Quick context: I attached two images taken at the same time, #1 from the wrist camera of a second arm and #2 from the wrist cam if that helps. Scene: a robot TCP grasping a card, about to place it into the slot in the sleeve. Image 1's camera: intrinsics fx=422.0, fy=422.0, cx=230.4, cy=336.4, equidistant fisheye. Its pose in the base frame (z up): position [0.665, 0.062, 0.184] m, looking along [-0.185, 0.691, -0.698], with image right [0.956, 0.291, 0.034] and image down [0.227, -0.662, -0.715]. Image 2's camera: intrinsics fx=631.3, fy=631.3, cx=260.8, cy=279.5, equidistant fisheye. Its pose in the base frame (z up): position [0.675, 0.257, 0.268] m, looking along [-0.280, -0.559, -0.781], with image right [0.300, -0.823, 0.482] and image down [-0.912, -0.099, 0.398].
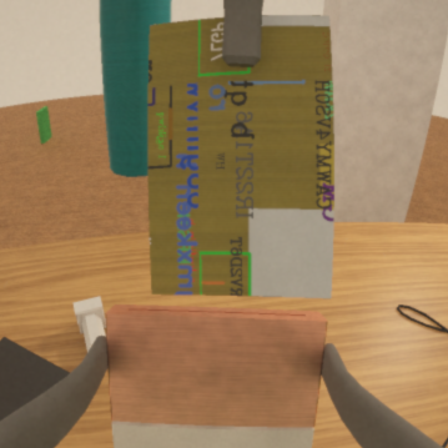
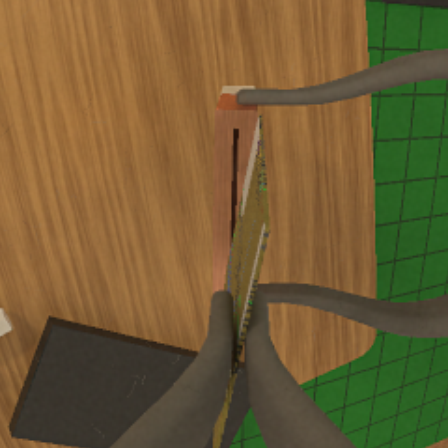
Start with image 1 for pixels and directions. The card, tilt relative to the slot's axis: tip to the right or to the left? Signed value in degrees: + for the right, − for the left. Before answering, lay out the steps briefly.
Tip at (239, 295)
50 mm back along its center line: (238, 125)
If it were straight, that would be at (247, 126)
The difference has a component of 8.5 px to the left
At about 3.51 px/mm, that's 8.5 / 3.51 = 2.4 mm
Its tail end leans asin(2.4 / 50) = 3° that way, so its tip points to the right
Answer: +3
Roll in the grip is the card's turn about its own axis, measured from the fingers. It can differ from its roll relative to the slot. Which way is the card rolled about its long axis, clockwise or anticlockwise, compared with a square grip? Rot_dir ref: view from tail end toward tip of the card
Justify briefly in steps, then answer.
Across its tip, its midline runs from (156, 294) to (326, 298)
Square in the fingers, that would run from (153, 297) to (324, 295)
So it's rolled about 9° clockwise
Answer: clockwise
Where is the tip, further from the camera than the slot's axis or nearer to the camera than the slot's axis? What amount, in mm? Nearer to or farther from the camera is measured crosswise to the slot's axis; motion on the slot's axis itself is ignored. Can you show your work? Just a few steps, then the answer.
Image 1: tip at (239, 295), slot at (216, 311)
Image 2: tip at (242, 199), slot at (233, 212)
Let g be the gap along the axis, d the offset away from image 1's camera, and s the offset to the right in image 1
s ≈ 6.6 mm
In image 1 it looks 5.0 mm out along the axis: 0.97 g + 0.23 d - 0.01 s = 5.0
In image 2 it looks 2.3 mm across the axis (right is positive): -1.0 d - 0.01 s = 2.3
Solving: g = 5.8 mm, d = -2.4 mm
Answer: nearer, 2.4 mm
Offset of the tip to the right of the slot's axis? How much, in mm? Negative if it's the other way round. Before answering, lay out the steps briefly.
Tip at (239, 295), slot at (216, 311)
Gap along the axis ≈ 5.7 mm
Pushed straight in, it lands at (238, 314)
Its miss has a component of 21.8 px to the right
Scale that way ≈ 3.32 px/mm
Offset = 21.8 / 3.32 = 6.6 mm
Answer: +6.6
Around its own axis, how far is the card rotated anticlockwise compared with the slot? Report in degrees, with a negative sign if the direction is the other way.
-9
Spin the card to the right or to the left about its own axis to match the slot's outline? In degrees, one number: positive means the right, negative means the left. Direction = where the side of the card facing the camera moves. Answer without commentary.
+9
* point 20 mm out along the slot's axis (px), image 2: (232, 235)
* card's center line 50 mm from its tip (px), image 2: (239, 273)
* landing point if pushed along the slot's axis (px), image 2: (242, 193)
